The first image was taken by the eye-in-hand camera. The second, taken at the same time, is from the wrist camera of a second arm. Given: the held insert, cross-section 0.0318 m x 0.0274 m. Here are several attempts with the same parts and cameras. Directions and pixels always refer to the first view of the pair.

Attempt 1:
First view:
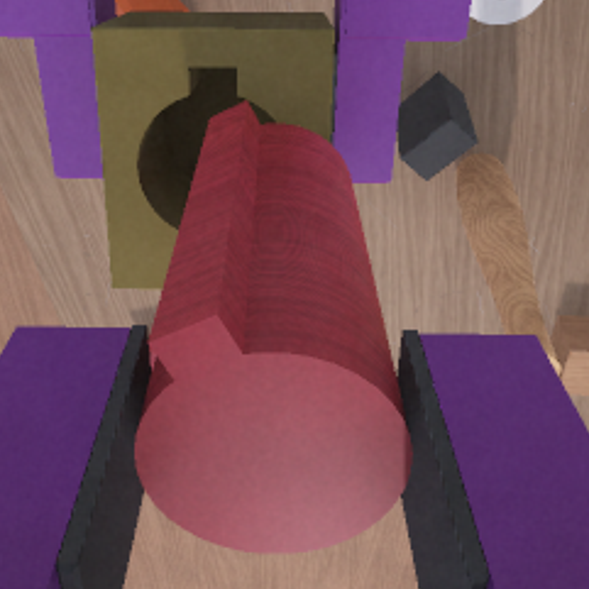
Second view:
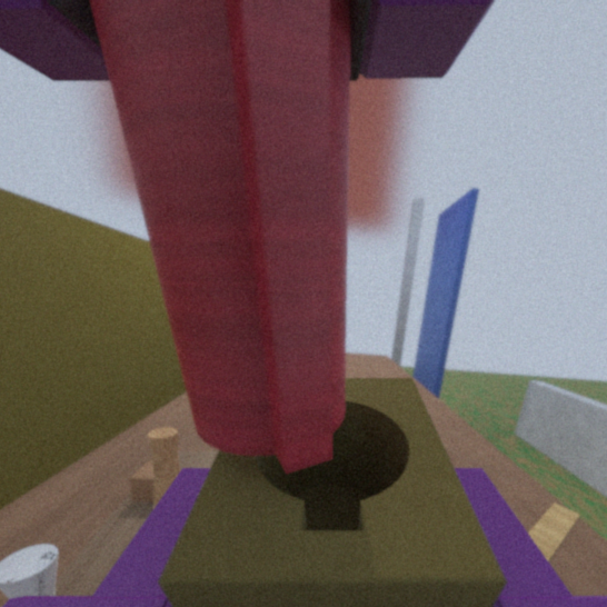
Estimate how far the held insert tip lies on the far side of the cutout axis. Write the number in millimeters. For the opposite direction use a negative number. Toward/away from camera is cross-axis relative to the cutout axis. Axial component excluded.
1
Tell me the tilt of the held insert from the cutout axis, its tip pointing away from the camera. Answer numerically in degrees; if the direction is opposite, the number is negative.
-6

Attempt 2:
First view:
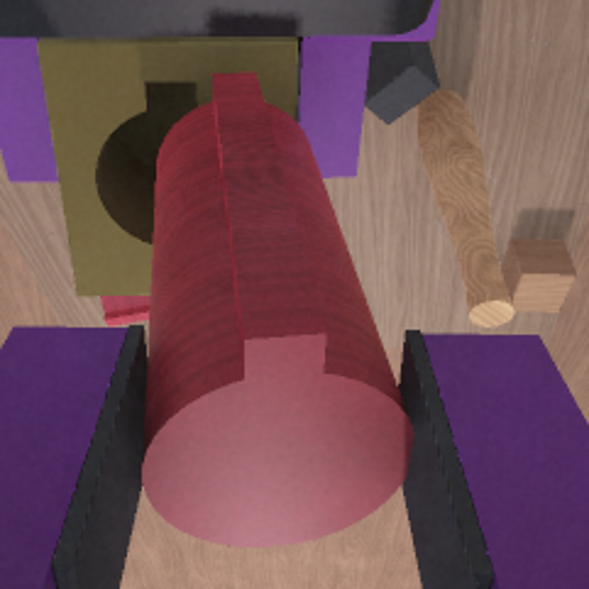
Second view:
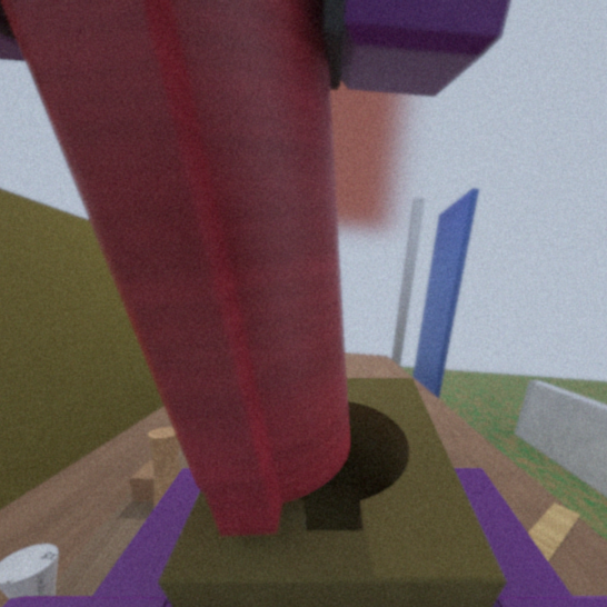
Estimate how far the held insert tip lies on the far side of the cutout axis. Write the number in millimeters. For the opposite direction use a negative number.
-4
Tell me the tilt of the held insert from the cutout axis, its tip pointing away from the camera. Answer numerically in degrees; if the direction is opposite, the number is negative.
-3

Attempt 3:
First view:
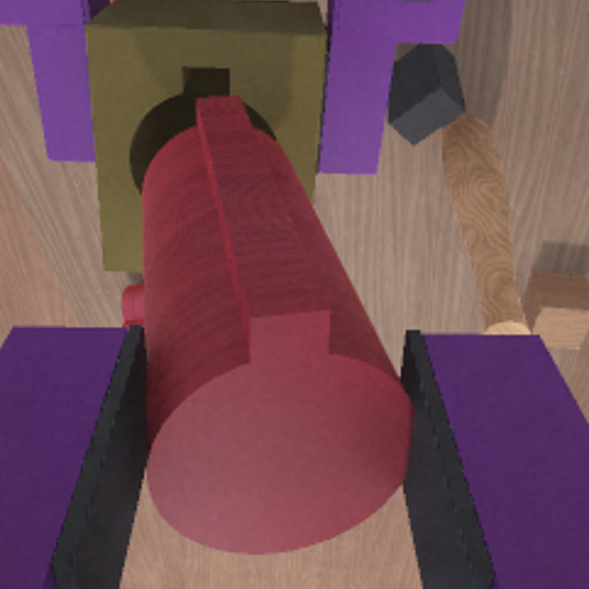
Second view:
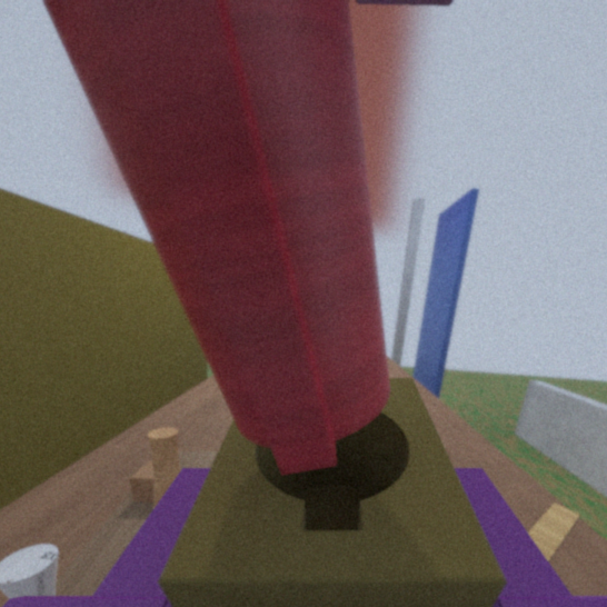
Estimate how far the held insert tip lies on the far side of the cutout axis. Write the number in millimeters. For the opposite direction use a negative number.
1
